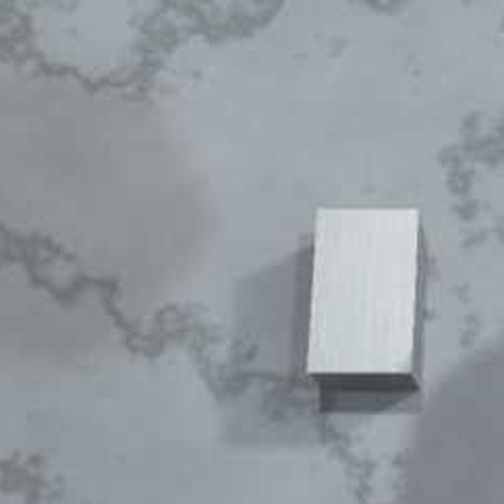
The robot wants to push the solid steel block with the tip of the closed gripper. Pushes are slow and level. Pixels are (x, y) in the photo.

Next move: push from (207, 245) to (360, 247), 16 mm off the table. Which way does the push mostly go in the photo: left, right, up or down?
right

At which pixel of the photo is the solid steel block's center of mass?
(369, 300)

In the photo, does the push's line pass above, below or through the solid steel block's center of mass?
Above it

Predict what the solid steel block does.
It slides, and turns clockwise by about 30° (seen from above).
